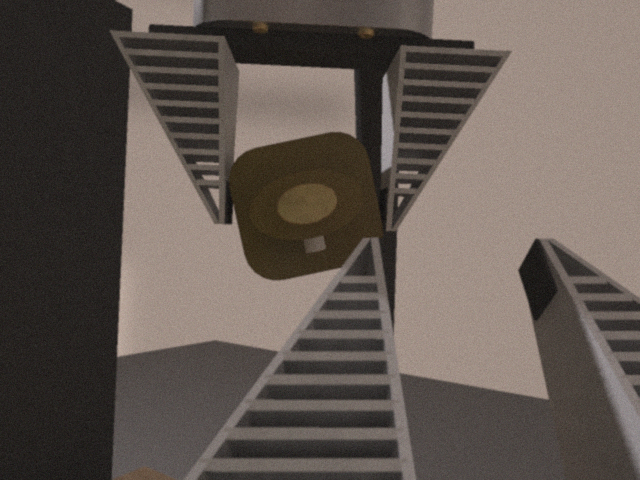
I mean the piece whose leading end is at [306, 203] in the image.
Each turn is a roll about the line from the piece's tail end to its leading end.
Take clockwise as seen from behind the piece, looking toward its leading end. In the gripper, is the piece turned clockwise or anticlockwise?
Clockwise

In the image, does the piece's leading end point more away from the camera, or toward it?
Toward
